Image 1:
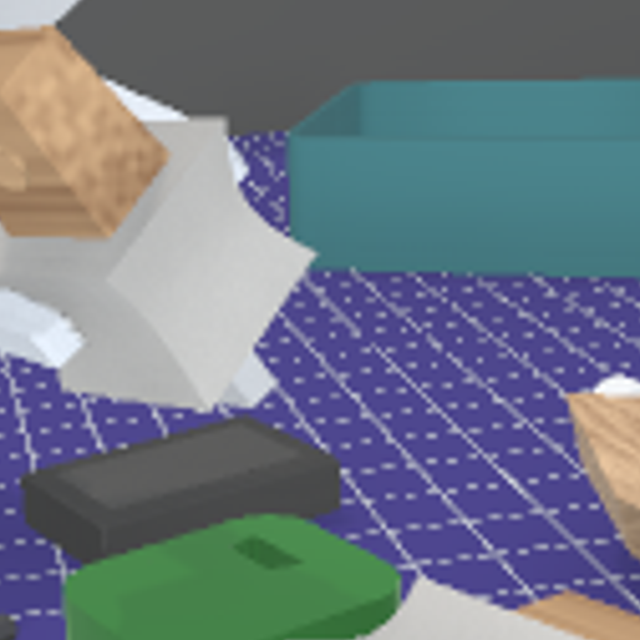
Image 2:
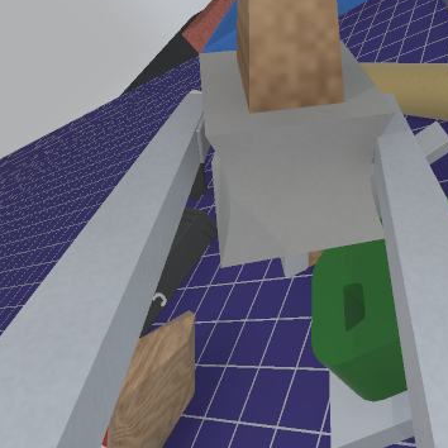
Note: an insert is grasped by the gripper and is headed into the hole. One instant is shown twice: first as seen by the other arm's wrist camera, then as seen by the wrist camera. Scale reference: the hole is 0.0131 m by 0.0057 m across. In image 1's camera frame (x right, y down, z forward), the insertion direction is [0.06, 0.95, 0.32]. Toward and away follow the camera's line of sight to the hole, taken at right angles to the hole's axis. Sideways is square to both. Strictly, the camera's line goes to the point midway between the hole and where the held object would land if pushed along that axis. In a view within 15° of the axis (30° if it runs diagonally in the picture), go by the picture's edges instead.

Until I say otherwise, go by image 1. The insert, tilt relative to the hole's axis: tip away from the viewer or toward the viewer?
away
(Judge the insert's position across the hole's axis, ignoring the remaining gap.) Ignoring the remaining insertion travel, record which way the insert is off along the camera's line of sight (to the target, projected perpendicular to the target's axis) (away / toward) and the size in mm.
Away, 3 mm
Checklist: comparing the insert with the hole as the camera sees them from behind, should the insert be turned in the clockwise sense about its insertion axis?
Yes
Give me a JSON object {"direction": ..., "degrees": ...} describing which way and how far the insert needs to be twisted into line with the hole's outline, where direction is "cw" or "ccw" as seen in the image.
{"direction": "cw", "degrees": 14}
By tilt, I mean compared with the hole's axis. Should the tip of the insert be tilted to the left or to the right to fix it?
The tip should be tilted to the left.
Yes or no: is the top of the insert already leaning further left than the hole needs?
yes
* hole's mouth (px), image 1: (264, 553)
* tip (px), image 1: (239, 392)
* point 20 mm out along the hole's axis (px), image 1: (259, 432)
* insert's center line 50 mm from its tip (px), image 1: (54, 152)
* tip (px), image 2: (292, 254)
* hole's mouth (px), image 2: (353, 303)
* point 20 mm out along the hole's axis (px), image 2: (305, 254)
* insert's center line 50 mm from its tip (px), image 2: (284, 36)
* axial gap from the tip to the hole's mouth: 25 mm
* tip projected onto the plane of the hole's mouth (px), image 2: (356, 318)
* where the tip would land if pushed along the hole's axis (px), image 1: (246, 545)
